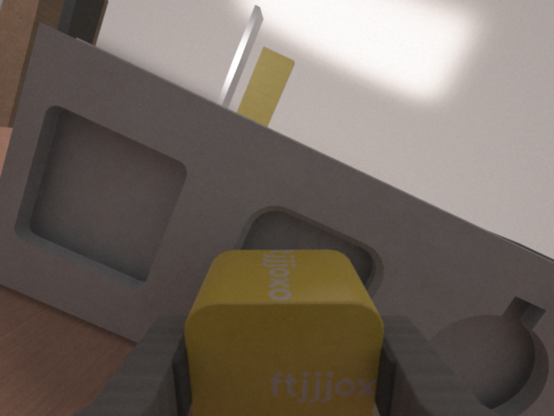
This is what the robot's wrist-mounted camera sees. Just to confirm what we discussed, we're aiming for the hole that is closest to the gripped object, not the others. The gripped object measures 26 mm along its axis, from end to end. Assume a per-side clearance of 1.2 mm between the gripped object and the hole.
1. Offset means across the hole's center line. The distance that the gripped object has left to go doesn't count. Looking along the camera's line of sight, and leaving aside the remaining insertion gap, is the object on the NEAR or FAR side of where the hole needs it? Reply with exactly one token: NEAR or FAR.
FAR
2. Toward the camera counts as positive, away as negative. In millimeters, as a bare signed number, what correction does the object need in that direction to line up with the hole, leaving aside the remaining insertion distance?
3.0
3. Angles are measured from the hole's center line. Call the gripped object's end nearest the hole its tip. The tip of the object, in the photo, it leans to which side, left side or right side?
left
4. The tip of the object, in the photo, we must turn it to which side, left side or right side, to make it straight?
right
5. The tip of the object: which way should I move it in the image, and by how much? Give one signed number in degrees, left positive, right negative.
-3°
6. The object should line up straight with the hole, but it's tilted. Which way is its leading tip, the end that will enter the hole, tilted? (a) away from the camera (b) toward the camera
b
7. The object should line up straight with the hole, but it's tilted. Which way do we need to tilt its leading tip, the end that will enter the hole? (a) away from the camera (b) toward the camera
a
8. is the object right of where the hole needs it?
no
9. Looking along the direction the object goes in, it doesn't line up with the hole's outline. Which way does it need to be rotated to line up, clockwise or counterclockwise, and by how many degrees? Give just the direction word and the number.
clockwise 24
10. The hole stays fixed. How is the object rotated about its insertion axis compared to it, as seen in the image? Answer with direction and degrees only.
counterclockwise 24 degrees
